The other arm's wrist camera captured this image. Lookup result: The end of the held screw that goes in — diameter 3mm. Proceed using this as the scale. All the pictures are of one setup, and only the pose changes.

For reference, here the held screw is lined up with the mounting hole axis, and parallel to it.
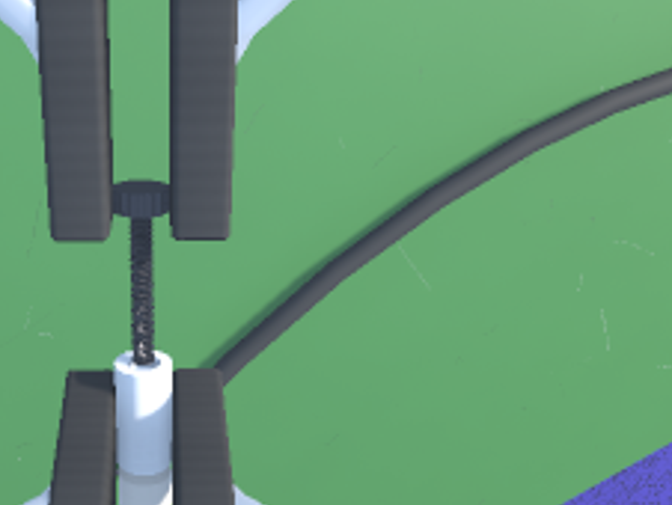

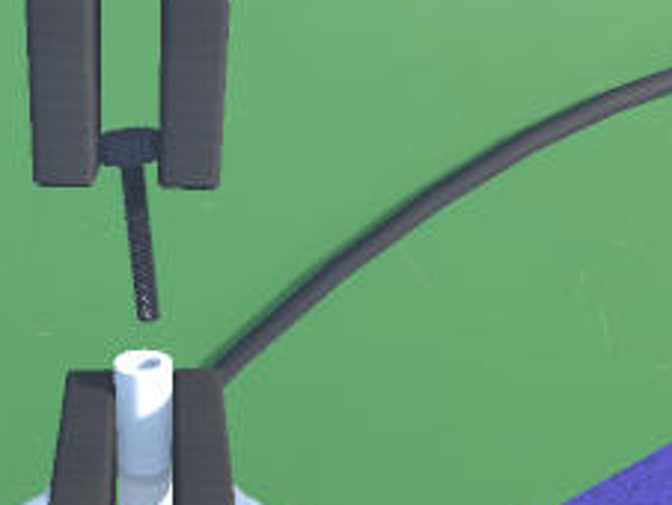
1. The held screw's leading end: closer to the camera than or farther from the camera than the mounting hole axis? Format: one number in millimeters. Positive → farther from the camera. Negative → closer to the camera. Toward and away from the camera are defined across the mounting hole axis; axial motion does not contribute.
-0.9
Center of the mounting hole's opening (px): (143, 362)
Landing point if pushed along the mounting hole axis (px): (149, 365)
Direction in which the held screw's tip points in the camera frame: [0.10, 0.89, 0.44]
